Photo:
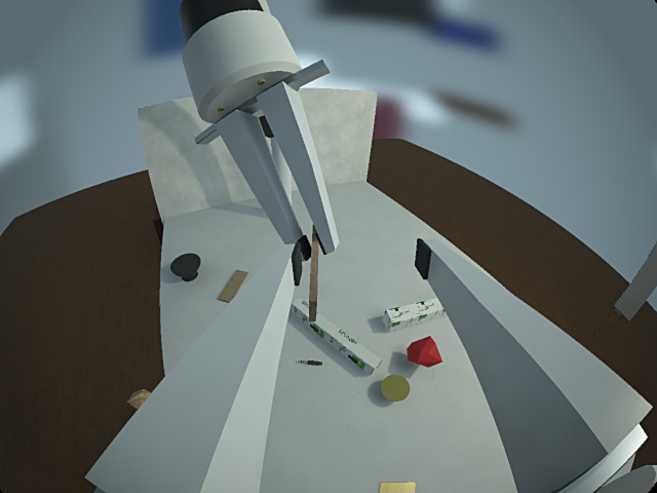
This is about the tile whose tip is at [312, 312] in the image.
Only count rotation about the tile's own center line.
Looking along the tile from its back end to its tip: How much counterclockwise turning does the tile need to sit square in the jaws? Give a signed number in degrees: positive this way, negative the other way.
-30
